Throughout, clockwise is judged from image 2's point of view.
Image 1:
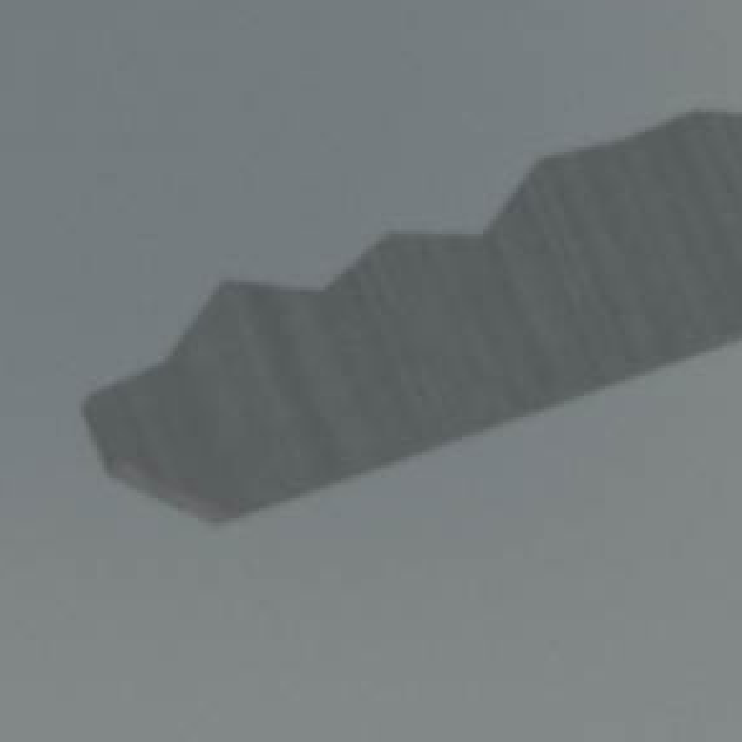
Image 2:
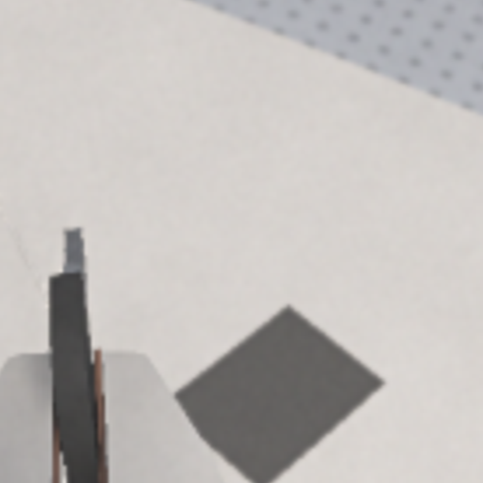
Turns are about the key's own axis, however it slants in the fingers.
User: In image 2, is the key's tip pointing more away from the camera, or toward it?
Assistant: away

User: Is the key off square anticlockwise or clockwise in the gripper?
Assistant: anticlockwise
